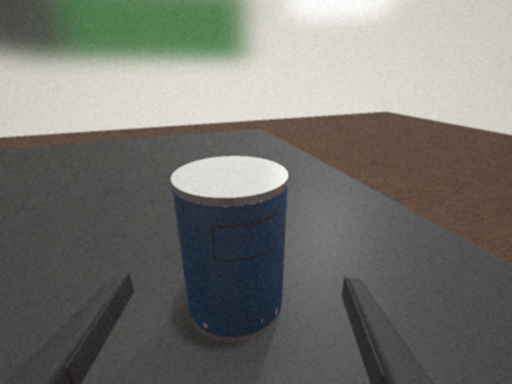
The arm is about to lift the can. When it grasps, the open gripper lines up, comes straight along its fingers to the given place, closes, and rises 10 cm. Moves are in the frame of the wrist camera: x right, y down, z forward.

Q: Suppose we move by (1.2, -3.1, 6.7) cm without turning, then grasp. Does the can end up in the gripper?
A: No.
